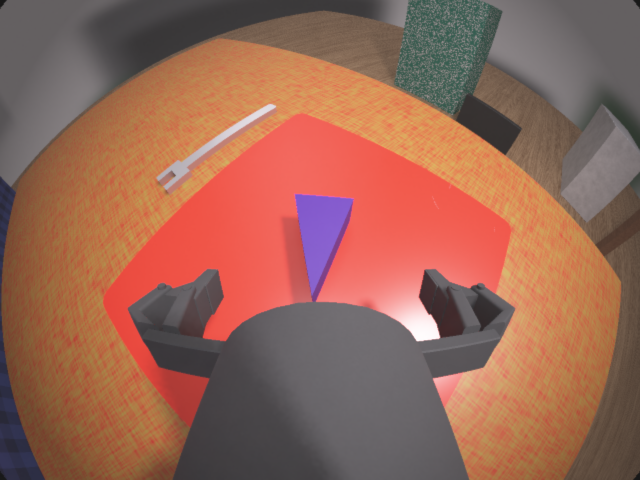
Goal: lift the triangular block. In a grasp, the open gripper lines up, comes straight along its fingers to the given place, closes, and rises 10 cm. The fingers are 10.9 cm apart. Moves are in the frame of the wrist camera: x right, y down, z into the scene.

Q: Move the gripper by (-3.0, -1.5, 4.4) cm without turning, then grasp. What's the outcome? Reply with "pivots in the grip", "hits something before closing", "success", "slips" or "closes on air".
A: success

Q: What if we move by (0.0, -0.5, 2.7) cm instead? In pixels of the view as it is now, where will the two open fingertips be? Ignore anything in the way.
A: (236, 269) and (405, 269)

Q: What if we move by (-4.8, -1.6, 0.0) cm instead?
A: (152, 252) and (333, 254)
